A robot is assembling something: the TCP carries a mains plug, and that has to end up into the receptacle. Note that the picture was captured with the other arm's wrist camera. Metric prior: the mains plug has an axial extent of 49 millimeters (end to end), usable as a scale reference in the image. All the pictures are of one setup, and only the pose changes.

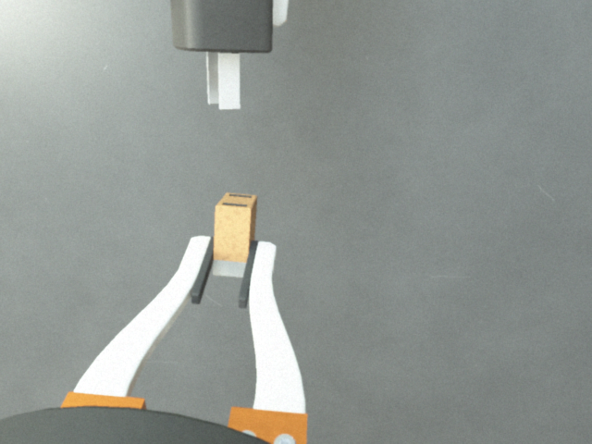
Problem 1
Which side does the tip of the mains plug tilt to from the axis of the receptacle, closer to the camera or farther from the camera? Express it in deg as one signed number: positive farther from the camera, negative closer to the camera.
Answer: +5.5
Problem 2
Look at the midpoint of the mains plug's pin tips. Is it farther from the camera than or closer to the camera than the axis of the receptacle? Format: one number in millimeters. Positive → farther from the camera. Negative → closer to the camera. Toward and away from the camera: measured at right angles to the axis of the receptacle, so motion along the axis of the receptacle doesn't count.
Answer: +7.4
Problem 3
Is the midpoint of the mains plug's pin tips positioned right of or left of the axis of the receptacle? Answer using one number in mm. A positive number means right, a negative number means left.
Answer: -6.1
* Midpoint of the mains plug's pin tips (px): [223, 106]
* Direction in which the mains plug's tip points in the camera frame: [-0.04, 0.92, 0.38]
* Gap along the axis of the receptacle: 29.6 mm

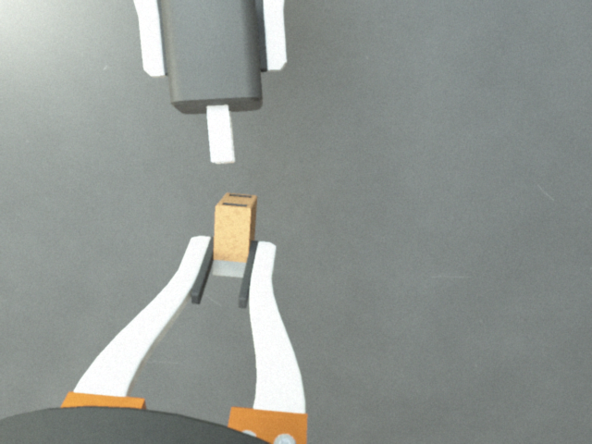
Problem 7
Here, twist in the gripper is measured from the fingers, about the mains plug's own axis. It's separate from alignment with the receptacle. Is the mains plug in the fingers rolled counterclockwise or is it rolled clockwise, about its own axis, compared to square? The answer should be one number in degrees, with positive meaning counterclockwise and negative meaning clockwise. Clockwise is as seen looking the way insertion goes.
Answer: 0.0
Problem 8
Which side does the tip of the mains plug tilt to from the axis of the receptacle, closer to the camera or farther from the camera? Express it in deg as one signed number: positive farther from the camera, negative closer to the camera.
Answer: -11.5
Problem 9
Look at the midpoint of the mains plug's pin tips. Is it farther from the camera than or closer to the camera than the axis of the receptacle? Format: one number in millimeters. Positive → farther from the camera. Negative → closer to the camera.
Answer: -1.8
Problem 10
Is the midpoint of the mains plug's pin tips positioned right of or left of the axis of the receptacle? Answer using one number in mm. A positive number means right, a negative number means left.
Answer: -5.1
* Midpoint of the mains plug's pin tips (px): [223, 162]
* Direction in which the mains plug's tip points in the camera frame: [0.07, 0.99, 0.10]
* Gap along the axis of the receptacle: 12.7 mm

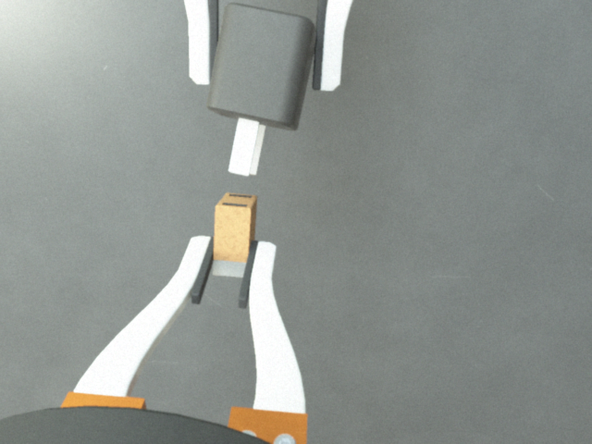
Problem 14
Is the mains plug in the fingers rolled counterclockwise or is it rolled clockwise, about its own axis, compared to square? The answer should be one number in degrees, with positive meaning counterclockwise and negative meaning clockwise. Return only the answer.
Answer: -10.5
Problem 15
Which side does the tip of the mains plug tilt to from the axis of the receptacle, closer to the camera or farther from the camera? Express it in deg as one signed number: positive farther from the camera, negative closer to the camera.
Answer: -7.2
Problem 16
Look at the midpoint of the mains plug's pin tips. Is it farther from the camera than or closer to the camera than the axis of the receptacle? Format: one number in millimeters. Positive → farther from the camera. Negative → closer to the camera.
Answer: -1.0
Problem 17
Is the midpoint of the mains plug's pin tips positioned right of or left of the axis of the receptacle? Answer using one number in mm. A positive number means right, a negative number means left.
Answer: +1.3
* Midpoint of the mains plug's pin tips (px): [243, 173]
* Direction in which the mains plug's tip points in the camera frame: [-0.21, 0.97, 0.14]
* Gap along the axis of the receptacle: 9.2 mm

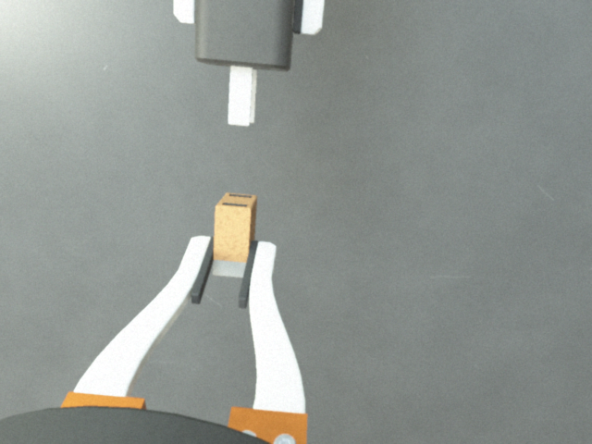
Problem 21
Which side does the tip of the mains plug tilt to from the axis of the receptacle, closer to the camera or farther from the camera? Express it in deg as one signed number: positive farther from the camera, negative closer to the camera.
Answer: 0.0
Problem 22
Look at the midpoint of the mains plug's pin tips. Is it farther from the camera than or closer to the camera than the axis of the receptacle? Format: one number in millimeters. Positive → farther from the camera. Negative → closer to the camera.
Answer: 0.0
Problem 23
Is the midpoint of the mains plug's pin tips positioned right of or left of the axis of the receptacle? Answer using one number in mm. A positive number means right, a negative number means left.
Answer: 0.0
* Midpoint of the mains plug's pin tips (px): [241, 123]
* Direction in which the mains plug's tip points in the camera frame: [-0.09, 0.96, 0.28]
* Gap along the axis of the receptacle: 25.2 mm

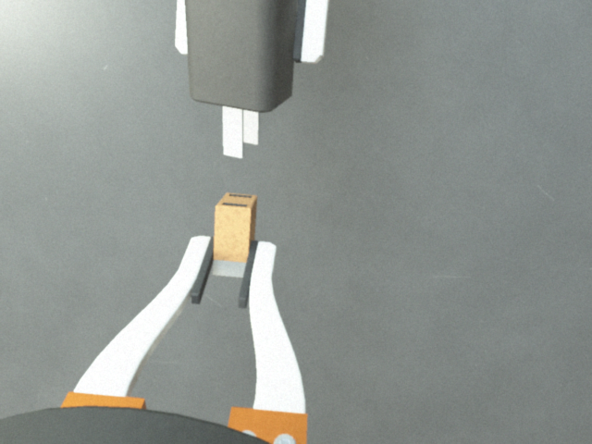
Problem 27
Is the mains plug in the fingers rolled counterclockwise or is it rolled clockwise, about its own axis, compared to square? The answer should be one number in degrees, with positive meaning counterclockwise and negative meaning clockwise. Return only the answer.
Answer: -7.4
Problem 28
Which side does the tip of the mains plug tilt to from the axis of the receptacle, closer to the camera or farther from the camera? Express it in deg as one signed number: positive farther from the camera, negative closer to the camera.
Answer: +15.1
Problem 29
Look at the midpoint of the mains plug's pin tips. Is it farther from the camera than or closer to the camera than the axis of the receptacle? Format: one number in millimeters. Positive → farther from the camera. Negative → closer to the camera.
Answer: +3.5
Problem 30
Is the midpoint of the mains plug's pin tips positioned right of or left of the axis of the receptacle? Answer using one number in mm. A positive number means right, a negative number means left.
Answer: +0.5
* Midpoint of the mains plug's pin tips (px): [242, 149]
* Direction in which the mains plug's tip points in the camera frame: [-0.07, 0.85, 0.52]
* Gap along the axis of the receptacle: 16.5 mm

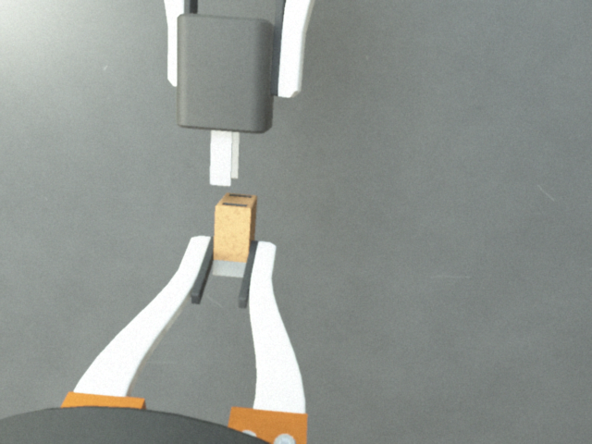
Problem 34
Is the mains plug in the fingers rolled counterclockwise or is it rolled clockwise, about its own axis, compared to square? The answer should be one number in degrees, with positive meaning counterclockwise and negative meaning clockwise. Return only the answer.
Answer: +21.4
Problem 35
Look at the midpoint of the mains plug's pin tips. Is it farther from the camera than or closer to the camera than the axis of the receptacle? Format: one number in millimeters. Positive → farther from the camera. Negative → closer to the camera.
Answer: -0.2
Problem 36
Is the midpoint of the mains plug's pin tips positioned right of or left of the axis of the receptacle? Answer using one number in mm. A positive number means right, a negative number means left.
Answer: -4.5
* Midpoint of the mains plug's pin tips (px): [224, 181]
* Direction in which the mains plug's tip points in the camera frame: [-0.07, 0.96, 0.28]
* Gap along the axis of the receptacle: 6.2 mm

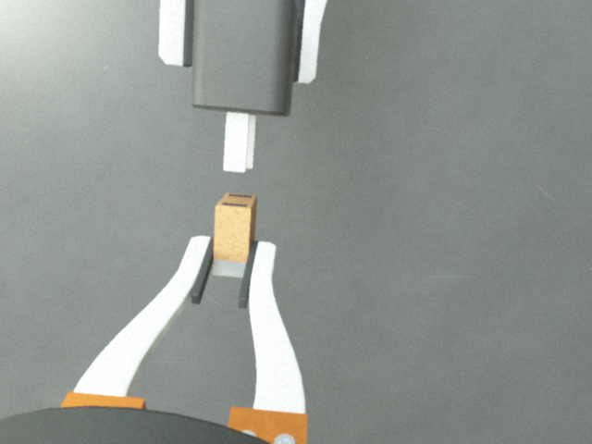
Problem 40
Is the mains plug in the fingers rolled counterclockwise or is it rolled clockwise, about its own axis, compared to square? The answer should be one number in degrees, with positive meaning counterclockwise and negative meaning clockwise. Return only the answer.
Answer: -31.3
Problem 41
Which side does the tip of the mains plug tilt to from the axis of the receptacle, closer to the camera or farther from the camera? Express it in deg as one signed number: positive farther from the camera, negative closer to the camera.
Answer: -4.4
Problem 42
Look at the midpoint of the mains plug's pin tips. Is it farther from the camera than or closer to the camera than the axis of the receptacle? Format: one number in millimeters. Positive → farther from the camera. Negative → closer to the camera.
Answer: -8.0
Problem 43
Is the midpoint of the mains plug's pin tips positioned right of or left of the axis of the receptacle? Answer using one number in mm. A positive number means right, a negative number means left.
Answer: -0.1
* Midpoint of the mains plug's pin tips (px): [239, 169]
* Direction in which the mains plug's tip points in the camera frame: [-0.09, 0.97, 0.20]
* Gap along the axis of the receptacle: 11.8 mm

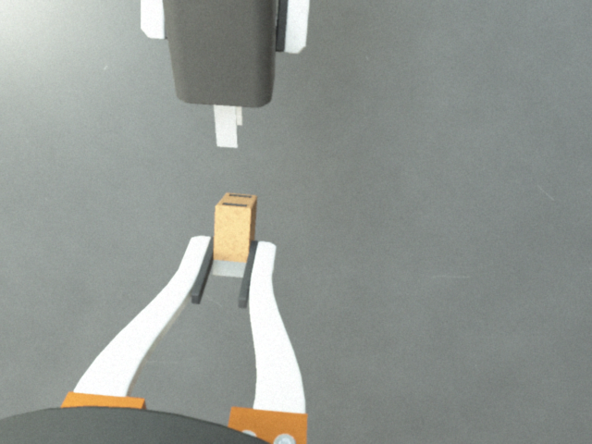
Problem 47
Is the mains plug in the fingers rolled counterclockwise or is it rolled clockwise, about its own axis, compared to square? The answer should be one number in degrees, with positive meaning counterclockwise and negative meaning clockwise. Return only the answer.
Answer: -8.5
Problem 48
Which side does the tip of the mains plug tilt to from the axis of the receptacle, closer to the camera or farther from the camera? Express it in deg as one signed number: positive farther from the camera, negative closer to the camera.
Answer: +28.7
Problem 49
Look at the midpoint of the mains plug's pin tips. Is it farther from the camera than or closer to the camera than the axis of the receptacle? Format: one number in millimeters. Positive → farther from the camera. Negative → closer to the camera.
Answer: +3.6
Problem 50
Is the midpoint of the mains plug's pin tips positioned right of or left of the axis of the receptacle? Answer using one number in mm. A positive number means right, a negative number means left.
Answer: -3.5
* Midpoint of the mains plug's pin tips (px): [230, 135]
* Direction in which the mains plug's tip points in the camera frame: [-0.05, 0.70, 0.71]
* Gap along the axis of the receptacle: 21.0 mm
